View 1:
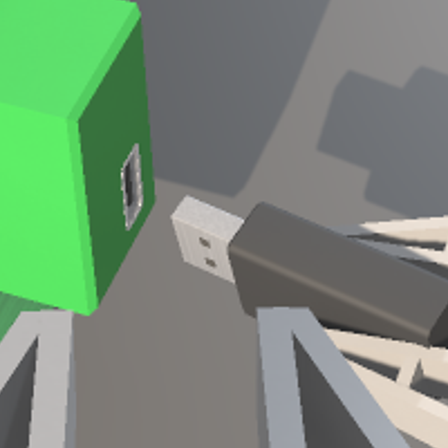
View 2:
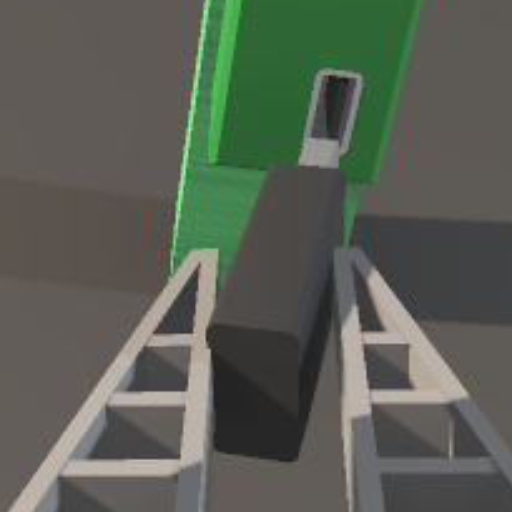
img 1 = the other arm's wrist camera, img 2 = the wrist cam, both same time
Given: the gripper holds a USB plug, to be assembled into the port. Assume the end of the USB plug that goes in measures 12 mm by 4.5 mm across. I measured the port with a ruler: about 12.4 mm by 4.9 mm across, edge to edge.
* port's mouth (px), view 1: (132, 187)
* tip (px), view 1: (184, 228)
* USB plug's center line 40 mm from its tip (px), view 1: (415, 328)
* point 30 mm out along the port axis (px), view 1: (319, 235)
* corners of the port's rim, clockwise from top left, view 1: (135, 147), (140, 204), (128, 226), (123, 169)
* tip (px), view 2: (322, 175)
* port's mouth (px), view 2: (332, 113)
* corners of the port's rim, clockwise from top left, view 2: (323, 74), (357, 78), (341, 150), (308, 146)
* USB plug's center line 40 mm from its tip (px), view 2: (263, 361)
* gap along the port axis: 9 mm
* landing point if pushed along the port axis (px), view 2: (319, 141)
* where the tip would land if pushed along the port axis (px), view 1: (131, 214)
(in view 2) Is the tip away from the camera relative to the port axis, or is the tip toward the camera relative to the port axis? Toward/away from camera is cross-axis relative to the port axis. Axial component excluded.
away
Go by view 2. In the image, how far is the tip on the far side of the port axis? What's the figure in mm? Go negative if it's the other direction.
5
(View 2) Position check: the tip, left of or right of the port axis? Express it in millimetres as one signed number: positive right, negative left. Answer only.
-2
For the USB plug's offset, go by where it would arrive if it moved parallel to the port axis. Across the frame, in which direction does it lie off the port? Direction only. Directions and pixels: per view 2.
left
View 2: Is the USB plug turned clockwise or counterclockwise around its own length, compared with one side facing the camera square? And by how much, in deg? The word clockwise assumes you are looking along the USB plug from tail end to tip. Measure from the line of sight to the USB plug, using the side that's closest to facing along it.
counterclockwise, 14°
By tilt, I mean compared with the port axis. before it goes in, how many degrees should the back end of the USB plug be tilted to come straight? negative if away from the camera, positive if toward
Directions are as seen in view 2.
-5°
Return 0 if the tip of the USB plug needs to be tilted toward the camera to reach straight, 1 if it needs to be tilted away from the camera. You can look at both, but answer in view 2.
0
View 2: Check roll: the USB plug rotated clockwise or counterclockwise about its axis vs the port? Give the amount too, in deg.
counterclockwise, 10°
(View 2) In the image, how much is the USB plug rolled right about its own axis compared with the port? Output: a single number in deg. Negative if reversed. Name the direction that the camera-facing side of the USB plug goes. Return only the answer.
-10
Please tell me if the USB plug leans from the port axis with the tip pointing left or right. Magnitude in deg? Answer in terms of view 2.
right, 11°
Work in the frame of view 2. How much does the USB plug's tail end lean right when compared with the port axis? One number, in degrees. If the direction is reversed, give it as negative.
-11
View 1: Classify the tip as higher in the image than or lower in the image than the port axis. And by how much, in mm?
lower, 4 mm
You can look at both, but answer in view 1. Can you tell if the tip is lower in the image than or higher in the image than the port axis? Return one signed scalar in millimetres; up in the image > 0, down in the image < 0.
-4
